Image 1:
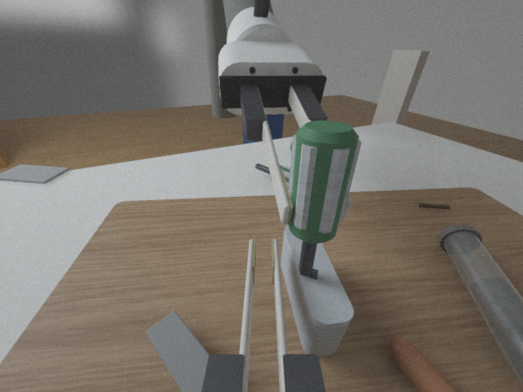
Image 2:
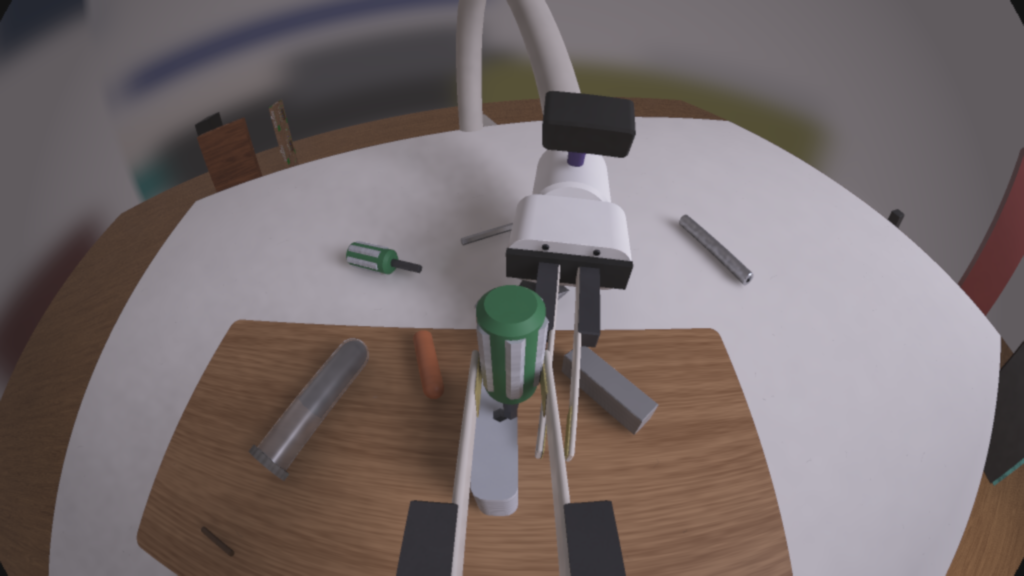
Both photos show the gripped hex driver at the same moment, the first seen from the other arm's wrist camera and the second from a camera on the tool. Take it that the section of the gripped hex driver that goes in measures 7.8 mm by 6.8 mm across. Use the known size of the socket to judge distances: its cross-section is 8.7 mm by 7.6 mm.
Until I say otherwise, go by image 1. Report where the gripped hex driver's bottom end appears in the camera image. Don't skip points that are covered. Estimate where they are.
[305, 272]
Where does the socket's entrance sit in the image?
[313, 273]
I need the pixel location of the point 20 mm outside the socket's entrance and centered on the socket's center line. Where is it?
[319, 250]
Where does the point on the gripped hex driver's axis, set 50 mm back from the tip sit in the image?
[316, 200]
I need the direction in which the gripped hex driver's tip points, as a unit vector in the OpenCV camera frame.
[-0.01, 0.84, 0.54]
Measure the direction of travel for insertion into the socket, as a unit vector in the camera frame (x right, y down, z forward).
[-0.03, 0.82, 0.57]
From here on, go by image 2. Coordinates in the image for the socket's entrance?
[500, 415]
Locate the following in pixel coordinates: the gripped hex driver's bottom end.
[510, 413]
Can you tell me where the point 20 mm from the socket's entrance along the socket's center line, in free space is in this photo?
[498, 396]
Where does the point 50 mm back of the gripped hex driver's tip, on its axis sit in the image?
[510, 360]
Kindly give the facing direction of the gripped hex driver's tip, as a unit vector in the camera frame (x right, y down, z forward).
[0.00, 0.71, 0.70]
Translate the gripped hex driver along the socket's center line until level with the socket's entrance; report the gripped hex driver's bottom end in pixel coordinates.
[510, 415]
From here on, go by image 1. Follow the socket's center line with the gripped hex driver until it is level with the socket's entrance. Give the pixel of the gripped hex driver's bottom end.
[304, 274]
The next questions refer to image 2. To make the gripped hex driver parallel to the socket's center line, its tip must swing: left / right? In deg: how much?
right, 1°
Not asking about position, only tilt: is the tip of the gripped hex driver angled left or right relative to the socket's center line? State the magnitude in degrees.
left, 1°
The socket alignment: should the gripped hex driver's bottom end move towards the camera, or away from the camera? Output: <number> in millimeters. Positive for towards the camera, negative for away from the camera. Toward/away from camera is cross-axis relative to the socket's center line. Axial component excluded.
-0.6
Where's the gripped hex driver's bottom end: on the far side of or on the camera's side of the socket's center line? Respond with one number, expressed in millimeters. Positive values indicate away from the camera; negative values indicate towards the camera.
-0.6
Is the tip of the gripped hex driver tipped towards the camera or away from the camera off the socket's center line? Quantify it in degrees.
away, 2°
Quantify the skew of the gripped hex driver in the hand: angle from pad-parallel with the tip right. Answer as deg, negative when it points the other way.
0
